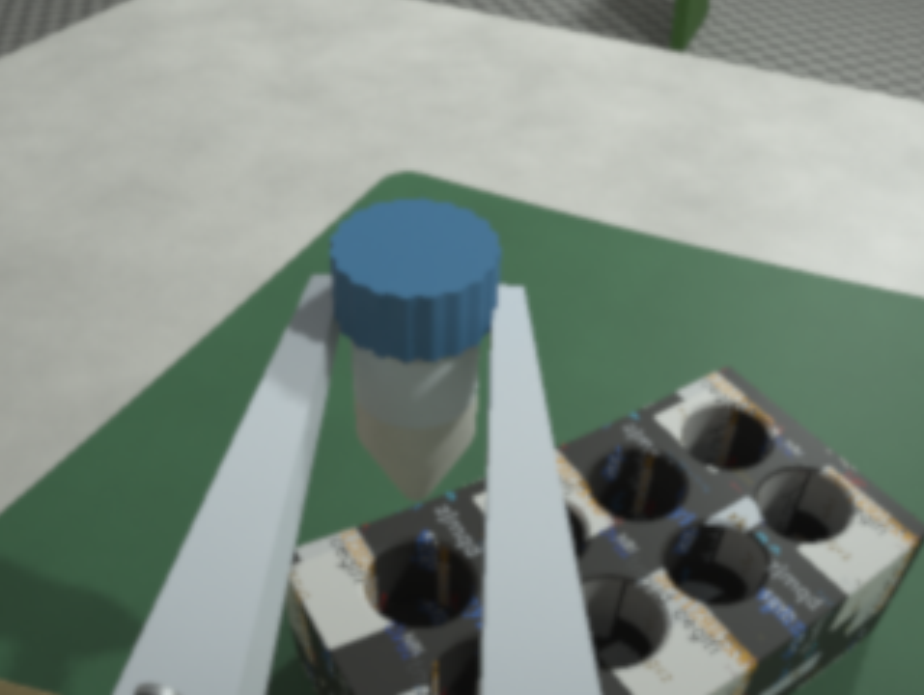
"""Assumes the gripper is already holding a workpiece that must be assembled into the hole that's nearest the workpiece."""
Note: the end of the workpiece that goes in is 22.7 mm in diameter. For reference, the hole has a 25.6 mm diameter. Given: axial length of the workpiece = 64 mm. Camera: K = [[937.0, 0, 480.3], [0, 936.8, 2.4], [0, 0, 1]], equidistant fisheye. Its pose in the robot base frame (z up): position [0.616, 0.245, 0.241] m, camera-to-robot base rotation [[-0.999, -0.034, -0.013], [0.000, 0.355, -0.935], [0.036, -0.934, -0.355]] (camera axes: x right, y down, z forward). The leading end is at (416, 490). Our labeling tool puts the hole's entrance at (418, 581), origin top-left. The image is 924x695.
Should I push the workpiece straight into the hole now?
Yes. It's lined up and straight, so guide it straight in.
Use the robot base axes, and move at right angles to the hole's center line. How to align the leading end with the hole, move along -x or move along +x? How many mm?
0.3 mm -x
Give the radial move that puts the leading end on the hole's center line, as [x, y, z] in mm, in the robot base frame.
[-0.3, 0.0, 0.0]
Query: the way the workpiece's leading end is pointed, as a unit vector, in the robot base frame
[0.00, 0.00, -1.00]
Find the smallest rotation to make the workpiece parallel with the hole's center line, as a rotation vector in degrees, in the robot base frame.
[0, 0, 0]
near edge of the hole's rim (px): (419, 626)
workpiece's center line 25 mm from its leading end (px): (415, 408)
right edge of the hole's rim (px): (474, 580)
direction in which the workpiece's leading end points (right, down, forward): [-0.04, 0.93, 0.35]
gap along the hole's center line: 35.1 mm
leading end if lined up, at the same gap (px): (417, 490)
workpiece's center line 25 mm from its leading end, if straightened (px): (415, 408)
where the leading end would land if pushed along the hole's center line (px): (417, 581)
